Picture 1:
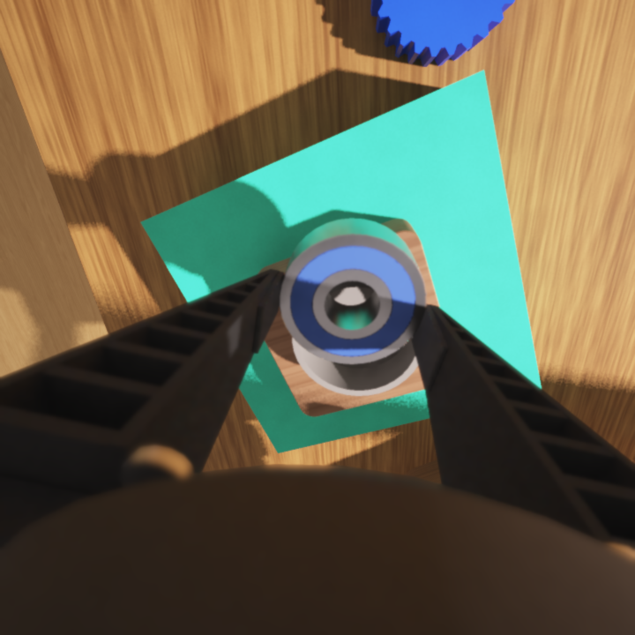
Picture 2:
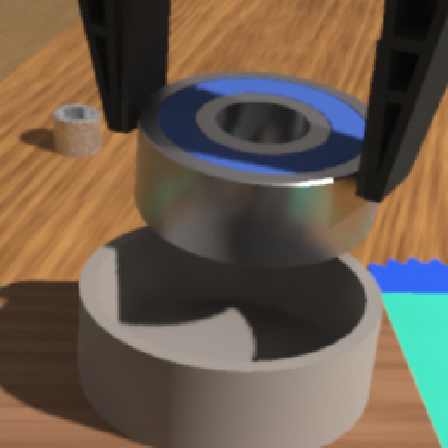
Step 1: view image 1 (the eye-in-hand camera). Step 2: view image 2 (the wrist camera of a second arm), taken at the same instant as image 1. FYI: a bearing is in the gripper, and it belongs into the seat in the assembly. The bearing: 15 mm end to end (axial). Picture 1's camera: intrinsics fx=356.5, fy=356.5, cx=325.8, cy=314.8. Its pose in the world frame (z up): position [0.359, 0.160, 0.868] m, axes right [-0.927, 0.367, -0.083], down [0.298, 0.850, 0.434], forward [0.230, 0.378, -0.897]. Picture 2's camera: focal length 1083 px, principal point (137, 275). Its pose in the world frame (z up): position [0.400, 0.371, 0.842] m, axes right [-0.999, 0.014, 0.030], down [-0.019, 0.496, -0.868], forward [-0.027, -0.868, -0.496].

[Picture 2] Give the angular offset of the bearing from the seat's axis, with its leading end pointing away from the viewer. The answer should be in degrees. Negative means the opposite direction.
5
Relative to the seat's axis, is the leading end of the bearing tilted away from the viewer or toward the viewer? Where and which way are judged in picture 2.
away
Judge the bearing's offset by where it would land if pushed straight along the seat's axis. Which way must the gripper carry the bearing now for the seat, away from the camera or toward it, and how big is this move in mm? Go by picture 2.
Toward the camera, 24 mm.
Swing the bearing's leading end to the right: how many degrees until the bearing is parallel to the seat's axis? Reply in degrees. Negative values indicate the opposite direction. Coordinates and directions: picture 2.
1
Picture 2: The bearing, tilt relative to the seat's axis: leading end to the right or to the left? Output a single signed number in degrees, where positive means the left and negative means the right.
1
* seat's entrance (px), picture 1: (357, 342)
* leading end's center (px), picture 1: (350, 283)
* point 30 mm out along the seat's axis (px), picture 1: (357, 395)
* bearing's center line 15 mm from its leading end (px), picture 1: (352, 305)
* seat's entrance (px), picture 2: (230, 285)
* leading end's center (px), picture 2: (253, 200)
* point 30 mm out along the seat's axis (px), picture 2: (244, 108)
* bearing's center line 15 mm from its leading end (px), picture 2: (262, 124)
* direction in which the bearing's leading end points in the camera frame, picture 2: [-0.04, 0.82, 0.57]
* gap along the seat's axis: 4 mm
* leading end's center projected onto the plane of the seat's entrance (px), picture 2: (251, 219)
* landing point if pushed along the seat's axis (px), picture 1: (351, 279)
